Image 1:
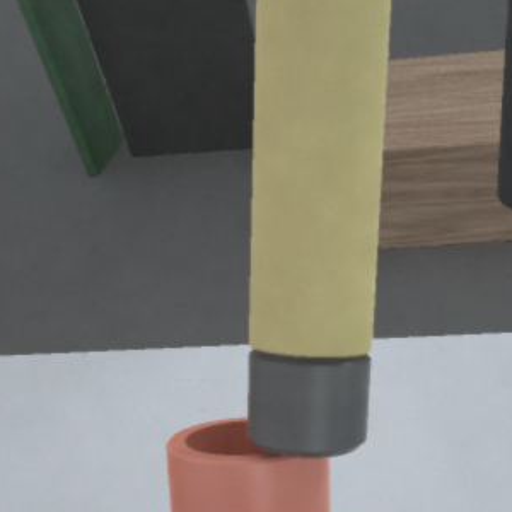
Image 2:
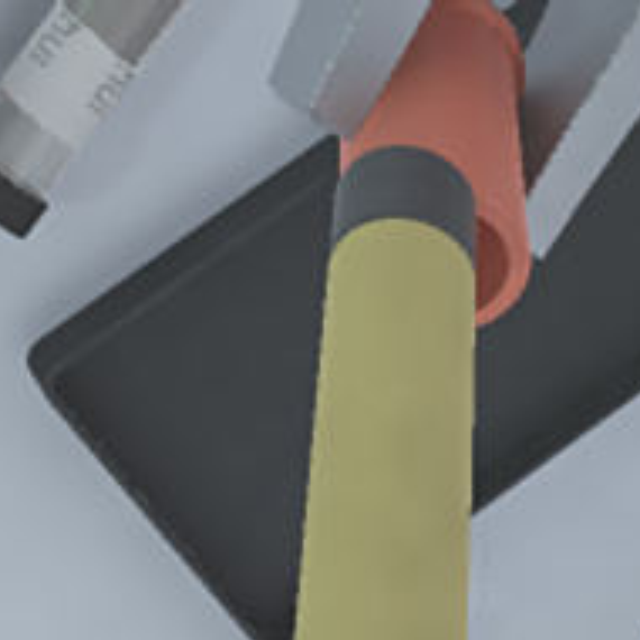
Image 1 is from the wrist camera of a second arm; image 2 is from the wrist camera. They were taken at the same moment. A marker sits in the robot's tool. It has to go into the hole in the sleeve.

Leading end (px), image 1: (307, 443)
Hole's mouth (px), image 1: (248, 436)
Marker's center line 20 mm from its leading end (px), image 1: (313, 271)
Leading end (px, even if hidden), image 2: (406, 200)
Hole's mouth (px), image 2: (436, 264)
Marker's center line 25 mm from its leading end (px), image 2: (396, 382)
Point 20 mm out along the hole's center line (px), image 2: (444, 407)
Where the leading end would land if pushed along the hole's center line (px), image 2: (406, 196)
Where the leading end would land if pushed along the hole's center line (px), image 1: (307, 447)

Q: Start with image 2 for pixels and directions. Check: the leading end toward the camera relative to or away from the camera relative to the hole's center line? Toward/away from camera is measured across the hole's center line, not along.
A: Toward

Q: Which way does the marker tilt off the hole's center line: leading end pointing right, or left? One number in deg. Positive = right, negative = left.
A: 4

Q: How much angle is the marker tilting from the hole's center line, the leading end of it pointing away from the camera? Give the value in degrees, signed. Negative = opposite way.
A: 1

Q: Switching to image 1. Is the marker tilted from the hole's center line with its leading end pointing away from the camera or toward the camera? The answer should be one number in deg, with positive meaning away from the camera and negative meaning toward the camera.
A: -1
